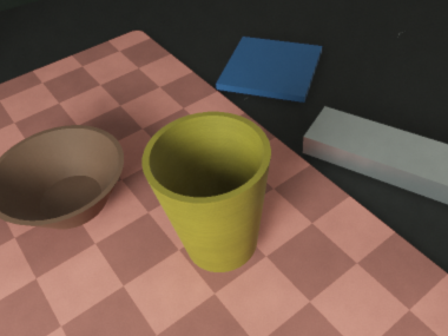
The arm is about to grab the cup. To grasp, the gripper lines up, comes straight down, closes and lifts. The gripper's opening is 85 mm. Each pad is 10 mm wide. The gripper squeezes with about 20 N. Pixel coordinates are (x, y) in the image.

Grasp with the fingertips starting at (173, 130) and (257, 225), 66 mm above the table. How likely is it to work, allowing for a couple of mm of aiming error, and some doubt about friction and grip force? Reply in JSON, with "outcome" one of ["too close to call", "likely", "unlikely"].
{"outcome": "likely"}
